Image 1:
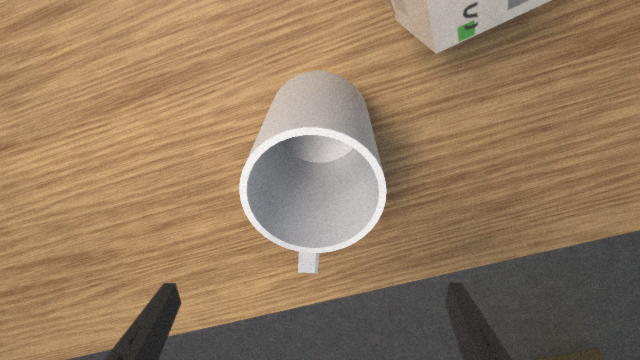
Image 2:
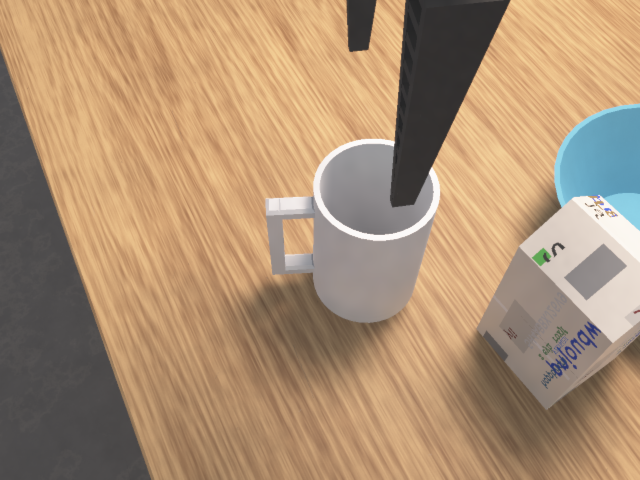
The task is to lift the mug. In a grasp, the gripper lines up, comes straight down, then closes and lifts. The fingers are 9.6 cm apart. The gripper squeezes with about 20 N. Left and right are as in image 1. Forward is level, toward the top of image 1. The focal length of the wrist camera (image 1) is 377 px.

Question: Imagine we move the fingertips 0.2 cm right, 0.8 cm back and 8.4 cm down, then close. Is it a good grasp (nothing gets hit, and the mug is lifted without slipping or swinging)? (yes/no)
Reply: yes

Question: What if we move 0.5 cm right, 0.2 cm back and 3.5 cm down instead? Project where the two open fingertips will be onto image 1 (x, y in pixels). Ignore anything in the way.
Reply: [218, 237] and [435, 235]

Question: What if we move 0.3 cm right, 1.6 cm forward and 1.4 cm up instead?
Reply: [161, 288] and [476, 288]

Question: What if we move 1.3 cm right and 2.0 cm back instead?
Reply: [220, 331] and [471, 332]

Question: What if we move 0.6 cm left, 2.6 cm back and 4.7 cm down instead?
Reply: [209, 259] and [400, 259]
